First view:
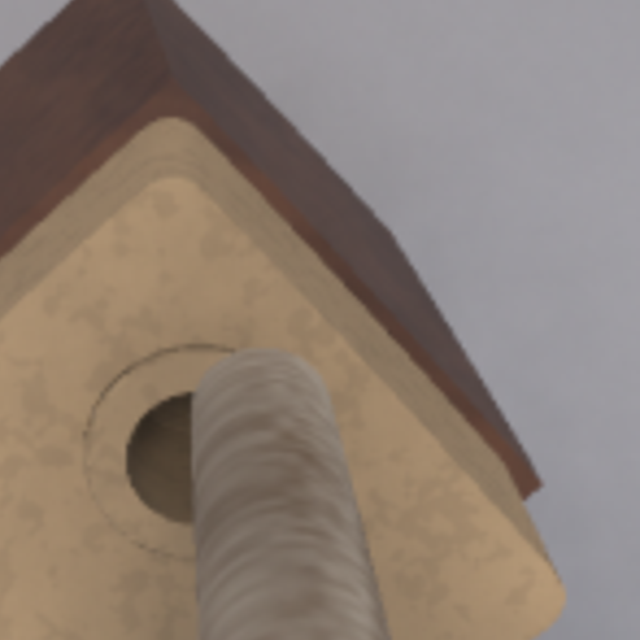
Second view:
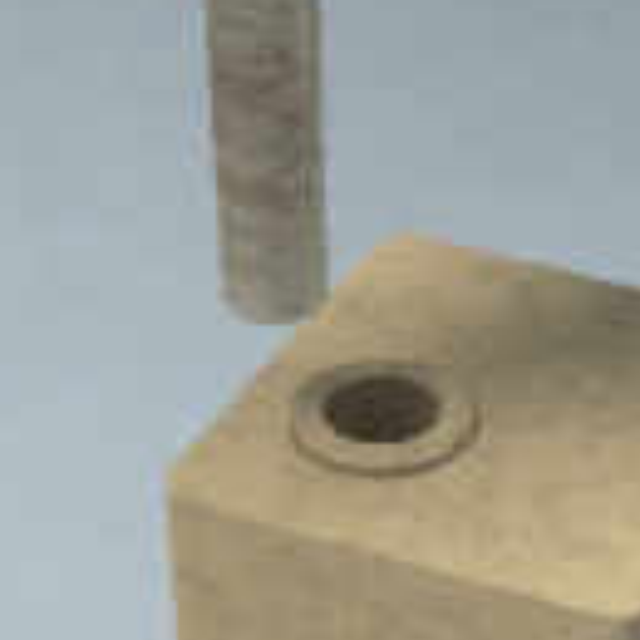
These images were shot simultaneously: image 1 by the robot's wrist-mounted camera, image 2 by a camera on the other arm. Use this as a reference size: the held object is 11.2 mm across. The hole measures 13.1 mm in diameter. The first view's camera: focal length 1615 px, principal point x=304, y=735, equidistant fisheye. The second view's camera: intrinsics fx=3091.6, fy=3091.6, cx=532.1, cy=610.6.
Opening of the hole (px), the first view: x=198, y=459
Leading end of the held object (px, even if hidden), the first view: x=260, y=408
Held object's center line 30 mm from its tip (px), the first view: x=284, y=577
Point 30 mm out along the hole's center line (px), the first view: x=208, y=617
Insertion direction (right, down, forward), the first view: [-0.08, -0.53, 0.84]
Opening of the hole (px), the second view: x=381, y=409
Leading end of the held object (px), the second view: x=275, y=302
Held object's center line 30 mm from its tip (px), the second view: x=264, y=48
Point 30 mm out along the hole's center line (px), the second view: x=375, y=167
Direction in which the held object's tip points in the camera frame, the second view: [-0.01, 0.78, 0.62]
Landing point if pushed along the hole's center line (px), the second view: x=280, y=407
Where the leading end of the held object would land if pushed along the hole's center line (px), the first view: x=251, y=354

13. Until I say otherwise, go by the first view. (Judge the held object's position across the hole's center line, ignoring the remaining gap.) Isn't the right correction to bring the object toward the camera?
No

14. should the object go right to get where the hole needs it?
no

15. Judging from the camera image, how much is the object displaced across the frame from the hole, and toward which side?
5.7 mm toward the right

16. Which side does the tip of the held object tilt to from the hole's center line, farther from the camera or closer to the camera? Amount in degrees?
0°
